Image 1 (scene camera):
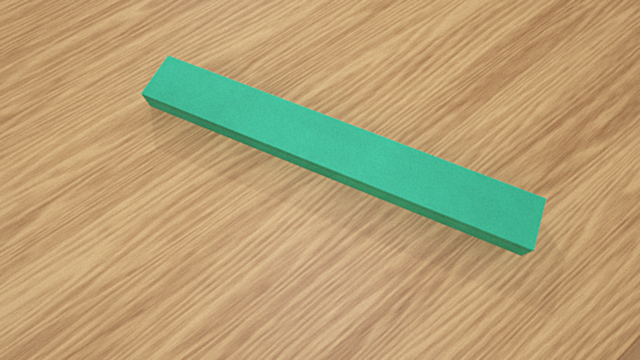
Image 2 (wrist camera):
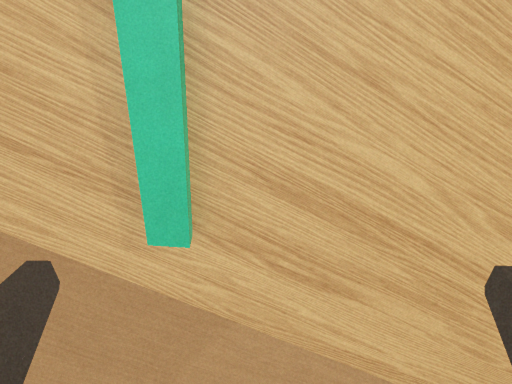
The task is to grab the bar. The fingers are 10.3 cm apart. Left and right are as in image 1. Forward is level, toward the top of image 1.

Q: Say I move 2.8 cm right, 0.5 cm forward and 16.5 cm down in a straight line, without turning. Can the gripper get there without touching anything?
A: Yes.
